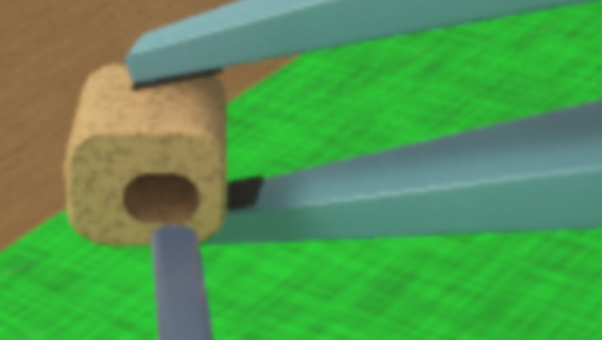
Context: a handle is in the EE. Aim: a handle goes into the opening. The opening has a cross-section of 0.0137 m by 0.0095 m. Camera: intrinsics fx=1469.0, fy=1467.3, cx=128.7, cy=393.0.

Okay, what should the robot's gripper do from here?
Tilt the handle's rear end 3 degrees to the left and 5 degrees away from the viewer, pivoting on its leading end. Move the handle 2.7 mm to the left and 4.2 mm toward the viewer. Then push it straight in.

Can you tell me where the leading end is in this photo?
[174, 231]

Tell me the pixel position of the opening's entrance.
[161, 198]

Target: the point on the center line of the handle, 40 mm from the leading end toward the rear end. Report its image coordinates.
[183, 315]

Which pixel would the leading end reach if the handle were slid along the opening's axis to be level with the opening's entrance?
[174, 222]
